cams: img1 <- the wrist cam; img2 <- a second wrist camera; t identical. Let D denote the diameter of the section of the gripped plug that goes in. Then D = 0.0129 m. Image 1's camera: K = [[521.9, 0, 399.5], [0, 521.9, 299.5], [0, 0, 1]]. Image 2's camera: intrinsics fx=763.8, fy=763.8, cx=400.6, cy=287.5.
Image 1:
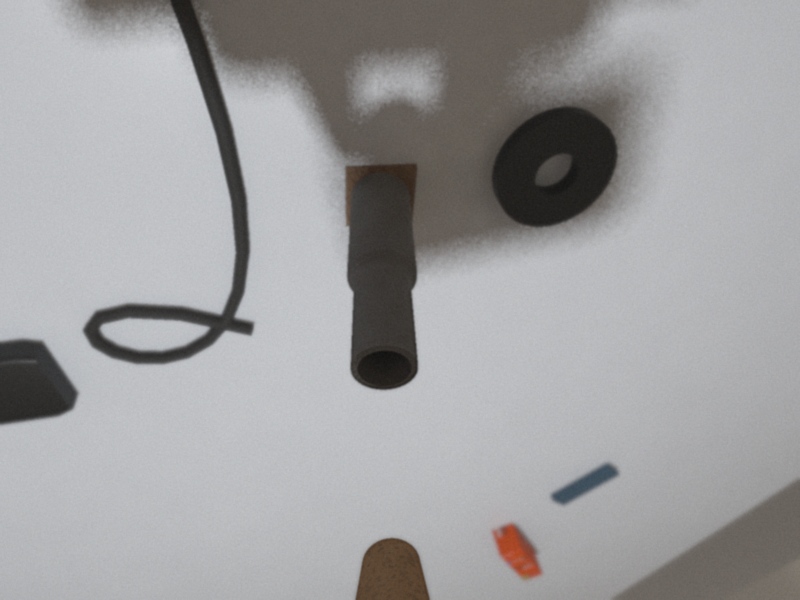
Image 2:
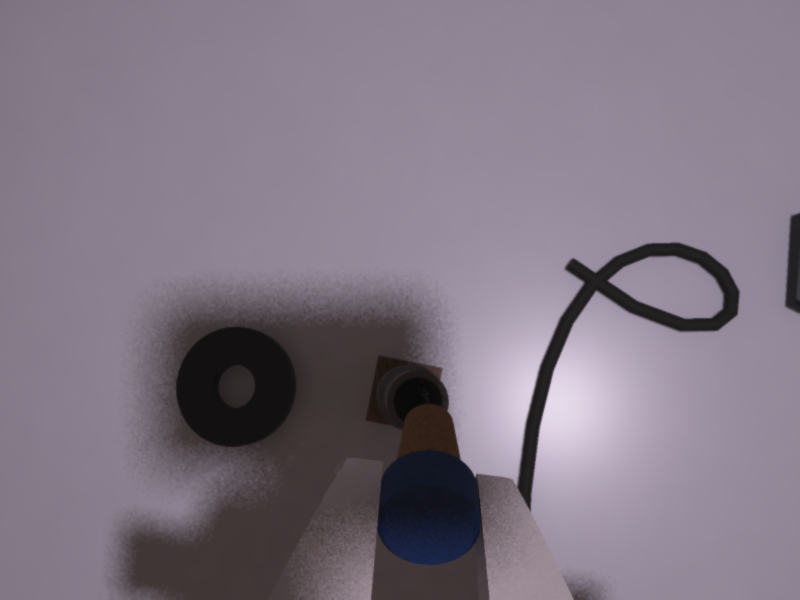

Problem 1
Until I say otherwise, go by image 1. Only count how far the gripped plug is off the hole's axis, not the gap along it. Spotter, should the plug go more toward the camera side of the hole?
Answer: No
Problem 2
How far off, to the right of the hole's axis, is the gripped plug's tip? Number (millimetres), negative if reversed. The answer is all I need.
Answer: 0.3
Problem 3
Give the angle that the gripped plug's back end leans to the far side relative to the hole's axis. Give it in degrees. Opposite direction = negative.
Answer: -32
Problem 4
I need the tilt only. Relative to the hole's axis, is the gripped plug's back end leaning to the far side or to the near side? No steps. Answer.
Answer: near side
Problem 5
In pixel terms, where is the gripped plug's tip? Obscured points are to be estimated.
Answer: (391, 564)
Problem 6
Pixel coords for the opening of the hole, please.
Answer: (384, 368)
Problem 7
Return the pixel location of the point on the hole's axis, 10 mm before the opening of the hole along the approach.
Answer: (385, 402)
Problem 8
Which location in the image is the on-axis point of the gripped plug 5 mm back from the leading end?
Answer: (391, 584)
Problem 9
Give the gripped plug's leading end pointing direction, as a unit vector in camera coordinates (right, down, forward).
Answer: [-0.04, -0.18, 0.98]
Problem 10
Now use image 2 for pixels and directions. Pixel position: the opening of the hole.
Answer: (418, 401)
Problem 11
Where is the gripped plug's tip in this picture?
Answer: (428, 424)
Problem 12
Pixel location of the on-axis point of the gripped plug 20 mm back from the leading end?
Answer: (428, 488)
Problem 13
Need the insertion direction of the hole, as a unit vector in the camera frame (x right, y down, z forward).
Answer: [-0.04, 0.11, 0.99]
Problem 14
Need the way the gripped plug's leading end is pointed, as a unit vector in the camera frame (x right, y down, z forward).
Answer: [0.04, -0.43, 0.90]
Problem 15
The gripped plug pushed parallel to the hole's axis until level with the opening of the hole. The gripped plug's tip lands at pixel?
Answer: (415, 413)
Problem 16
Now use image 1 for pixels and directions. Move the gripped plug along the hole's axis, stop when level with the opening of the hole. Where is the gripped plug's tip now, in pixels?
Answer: (385, 360)
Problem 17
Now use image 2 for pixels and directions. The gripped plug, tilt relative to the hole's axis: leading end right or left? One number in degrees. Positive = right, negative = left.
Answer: 4
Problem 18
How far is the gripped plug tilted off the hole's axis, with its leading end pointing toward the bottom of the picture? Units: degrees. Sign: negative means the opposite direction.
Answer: -32
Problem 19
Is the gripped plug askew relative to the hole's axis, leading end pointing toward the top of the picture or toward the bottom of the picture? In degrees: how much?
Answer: 32 deg up
